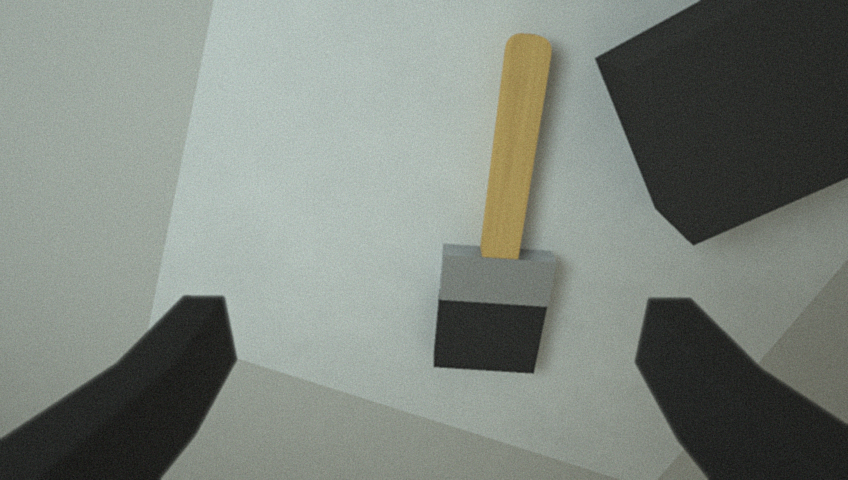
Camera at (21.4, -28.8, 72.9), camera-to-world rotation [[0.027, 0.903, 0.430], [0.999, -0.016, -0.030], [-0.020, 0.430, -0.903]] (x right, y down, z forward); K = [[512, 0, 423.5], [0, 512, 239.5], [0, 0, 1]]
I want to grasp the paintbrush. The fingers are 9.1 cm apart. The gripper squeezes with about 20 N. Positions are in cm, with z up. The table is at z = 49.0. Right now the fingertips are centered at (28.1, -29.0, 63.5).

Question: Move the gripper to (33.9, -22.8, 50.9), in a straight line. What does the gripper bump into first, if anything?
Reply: Nothing
